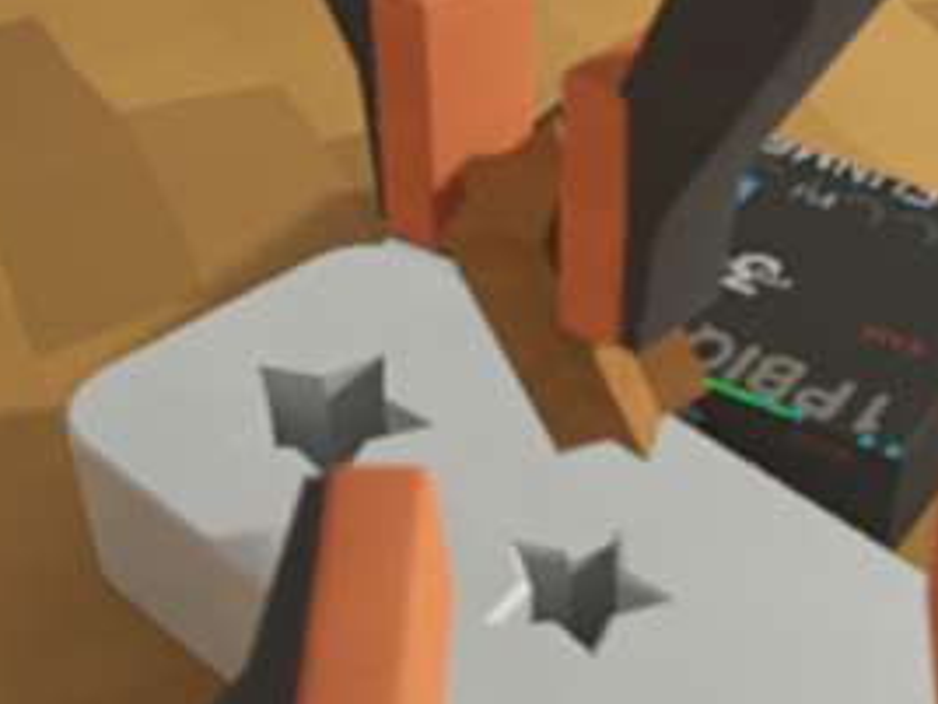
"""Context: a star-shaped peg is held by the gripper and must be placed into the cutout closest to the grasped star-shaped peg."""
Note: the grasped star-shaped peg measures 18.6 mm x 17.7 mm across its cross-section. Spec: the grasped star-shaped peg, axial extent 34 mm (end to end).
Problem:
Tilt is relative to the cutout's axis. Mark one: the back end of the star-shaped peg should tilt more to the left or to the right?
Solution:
right

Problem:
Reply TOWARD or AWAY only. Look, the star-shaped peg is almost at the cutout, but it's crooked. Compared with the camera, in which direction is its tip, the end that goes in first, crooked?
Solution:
AWAY

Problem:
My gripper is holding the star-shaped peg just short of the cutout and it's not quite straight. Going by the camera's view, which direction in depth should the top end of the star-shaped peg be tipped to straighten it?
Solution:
Away from the camera

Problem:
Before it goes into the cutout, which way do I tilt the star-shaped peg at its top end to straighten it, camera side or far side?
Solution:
Far side

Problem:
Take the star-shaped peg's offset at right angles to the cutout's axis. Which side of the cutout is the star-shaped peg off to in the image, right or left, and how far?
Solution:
Right, 5.5 mm

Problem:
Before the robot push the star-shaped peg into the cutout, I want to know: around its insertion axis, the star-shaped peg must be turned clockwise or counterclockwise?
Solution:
Clockwise

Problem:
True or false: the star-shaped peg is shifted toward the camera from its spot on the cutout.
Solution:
False
